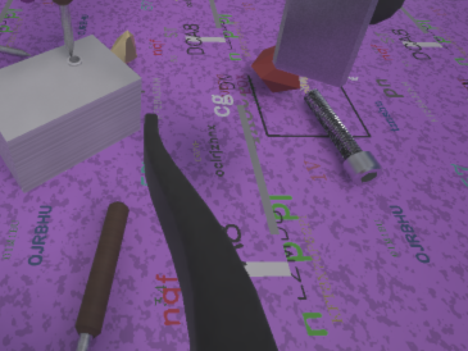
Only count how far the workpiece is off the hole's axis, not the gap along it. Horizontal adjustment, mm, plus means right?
2 mm
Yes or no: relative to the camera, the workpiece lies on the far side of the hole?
Yes
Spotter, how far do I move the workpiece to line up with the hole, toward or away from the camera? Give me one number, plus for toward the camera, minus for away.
+3 mm
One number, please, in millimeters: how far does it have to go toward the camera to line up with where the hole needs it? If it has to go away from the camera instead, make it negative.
+3 mm
